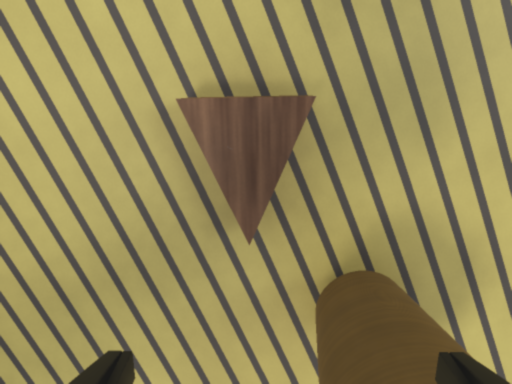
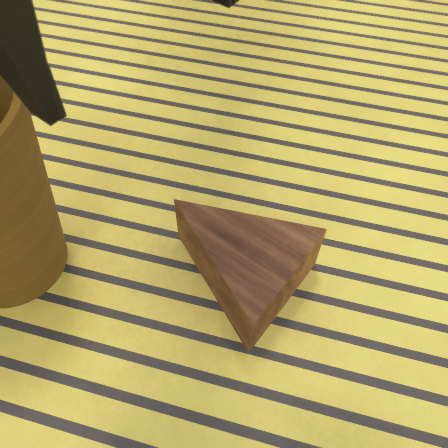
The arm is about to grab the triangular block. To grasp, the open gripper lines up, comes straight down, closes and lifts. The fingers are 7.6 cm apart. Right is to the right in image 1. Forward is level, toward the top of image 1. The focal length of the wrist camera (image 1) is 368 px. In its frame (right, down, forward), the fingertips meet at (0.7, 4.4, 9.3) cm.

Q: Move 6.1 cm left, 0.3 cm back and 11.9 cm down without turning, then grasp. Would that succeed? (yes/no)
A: no

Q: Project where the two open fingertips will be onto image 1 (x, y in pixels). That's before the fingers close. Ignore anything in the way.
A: (95, 217) and (229, 217)

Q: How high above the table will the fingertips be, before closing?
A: 1.2 cm
